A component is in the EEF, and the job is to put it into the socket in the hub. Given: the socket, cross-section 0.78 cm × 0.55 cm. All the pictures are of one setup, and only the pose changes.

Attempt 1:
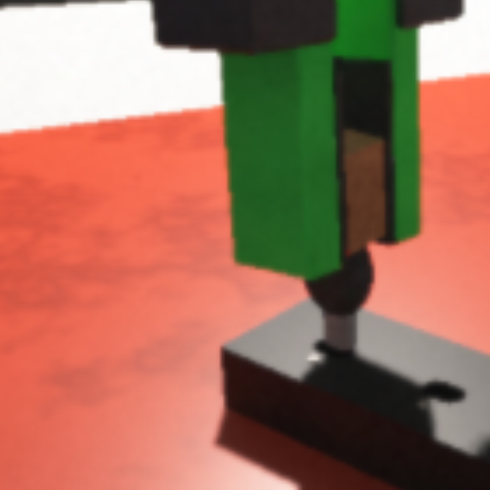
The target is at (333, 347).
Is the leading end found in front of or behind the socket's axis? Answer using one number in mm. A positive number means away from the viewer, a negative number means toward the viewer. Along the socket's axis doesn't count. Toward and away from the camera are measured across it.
1
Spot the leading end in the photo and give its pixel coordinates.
(340, 341)

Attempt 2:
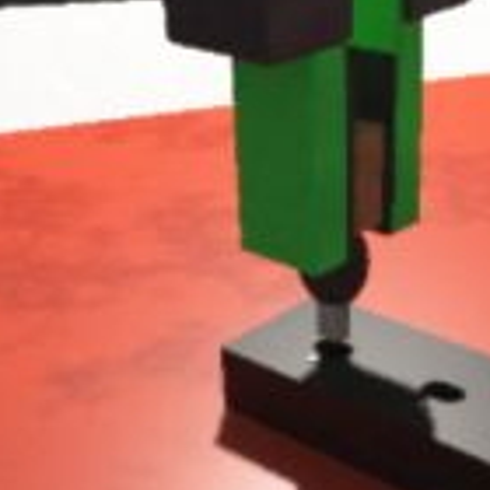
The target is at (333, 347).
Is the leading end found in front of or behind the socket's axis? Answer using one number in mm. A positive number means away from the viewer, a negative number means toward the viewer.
0
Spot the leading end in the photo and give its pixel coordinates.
(333, 333)

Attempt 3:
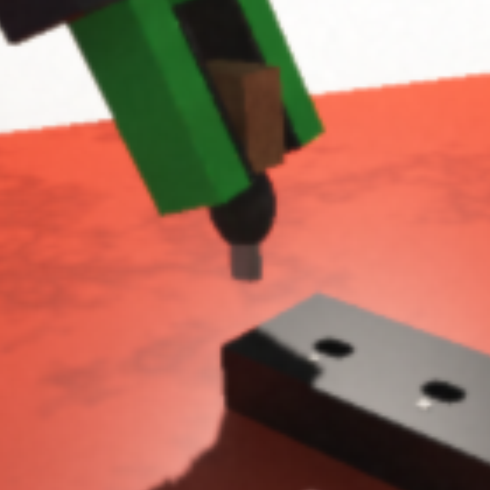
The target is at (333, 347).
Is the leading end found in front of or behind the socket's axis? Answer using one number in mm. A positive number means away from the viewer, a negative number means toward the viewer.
14
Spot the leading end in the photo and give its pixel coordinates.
(246, 277)

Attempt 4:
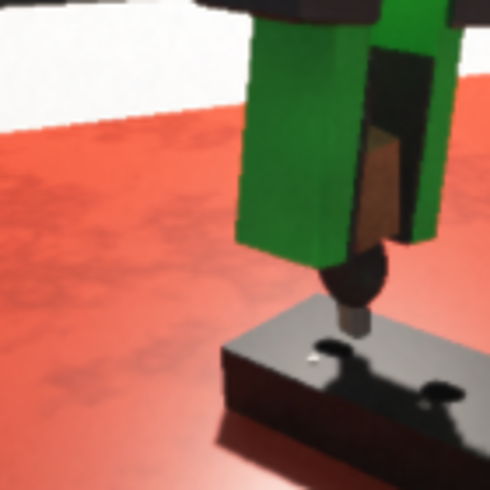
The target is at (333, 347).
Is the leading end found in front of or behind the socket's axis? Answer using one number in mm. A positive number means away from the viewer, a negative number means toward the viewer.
0
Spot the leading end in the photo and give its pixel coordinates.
(354, 329)
